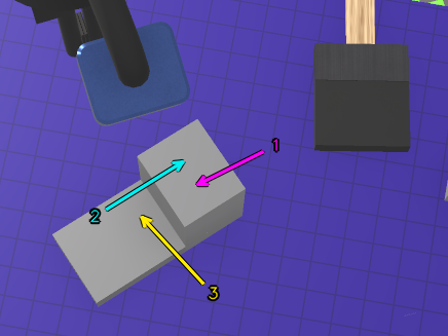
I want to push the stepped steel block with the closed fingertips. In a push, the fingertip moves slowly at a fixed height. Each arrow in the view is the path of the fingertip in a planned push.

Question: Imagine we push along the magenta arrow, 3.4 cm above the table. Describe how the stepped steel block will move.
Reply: It slides along with almost no turn.

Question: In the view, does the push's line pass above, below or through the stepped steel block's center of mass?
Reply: Through it

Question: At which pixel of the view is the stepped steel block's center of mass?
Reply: (173, 200)

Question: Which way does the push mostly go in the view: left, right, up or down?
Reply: left
